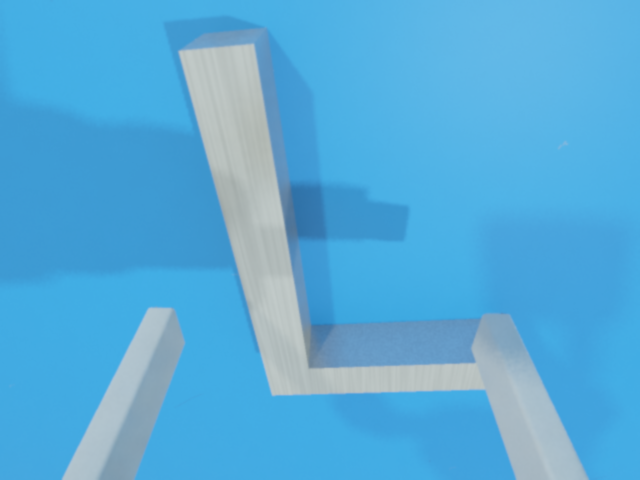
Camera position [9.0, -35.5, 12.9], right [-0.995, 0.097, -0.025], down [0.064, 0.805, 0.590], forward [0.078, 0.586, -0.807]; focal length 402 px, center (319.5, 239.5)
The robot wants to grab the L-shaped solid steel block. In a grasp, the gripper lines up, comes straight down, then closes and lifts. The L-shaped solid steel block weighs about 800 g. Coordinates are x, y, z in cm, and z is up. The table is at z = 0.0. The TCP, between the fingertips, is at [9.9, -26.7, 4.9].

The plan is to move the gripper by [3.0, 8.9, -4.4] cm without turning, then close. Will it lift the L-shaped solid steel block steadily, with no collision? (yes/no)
no

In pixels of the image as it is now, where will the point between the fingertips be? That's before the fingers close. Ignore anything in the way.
[285, 380]

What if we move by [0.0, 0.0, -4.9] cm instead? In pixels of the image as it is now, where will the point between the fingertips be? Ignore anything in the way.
[328, 229]

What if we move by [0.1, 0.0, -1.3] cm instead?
[325, 293]

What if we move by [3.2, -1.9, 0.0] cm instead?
[204, 283]

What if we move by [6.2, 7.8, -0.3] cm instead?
[197, 452]

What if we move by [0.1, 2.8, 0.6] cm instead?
[332, 399]

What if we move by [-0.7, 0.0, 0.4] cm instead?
[351, 334]
